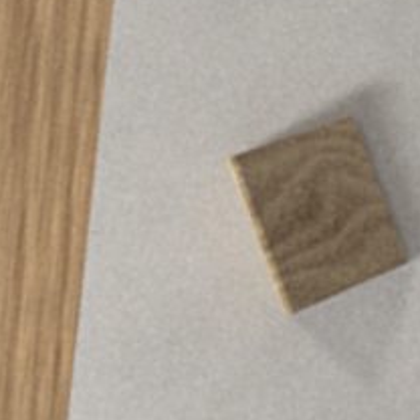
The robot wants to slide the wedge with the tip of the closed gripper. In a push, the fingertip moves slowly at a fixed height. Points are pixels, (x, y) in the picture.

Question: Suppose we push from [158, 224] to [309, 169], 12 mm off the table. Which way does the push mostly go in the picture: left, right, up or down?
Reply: right

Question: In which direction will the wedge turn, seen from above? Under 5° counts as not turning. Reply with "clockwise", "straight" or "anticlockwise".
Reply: clockwise
